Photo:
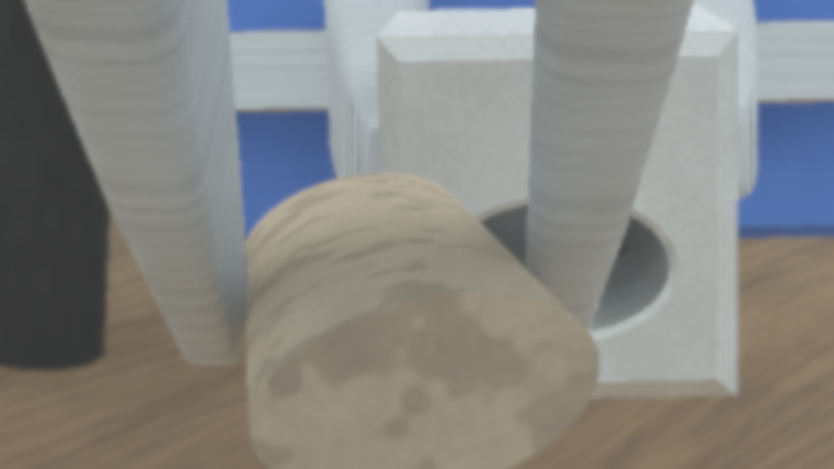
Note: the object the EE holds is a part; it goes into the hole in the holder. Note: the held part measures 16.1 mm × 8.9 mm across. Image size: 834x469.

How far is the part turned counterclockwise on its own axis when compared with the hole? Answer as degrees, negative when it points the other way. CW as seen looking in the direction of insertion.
12
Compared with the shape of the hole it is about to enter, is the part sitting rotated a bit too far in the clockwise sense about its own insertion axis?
No
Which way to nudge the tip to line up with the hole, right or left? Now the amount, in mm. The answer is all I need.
Right, 15.3 mm
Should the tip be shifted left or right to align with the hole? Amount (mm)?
Right, 15.3 mm
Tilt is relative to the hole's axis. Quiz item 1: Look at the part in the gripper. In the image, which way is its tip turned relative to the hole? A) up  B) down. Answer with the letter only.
B
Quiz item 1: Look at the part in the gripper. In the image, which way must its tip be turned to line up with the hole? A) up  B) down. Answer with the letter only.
A
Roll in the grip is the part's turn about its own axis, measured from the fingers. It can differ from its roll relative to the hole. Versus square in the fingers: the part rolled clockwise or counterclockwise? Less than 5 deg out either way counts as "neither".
Counterclockwise
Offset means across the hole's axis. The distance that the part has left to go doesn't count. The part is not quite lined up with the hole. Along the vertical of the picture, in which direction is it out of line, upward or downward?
Upward
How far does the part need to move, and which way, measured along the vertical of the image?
6.2 mm toward the bottom
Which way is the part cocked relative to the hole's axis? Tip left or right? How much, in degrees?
Left, 8 deg
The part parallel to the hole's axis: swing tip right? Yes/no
Yes
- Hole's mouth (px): [559, 270]
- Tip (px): [353, 238]
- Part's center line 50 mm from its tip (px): [414, 370]
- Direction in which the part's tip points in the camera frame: [-0.13, -0.18, 0.97]
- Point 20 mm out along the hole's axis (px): [566, 320]
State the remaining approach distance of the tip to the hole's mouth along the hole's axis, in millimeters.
Can't tell exactly when looking along the axis: about 9 to 27 mm. A side view would settle it.
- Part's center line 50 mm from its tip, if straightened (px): [277, 415]
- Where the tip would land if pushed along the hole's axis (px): [371, 196]
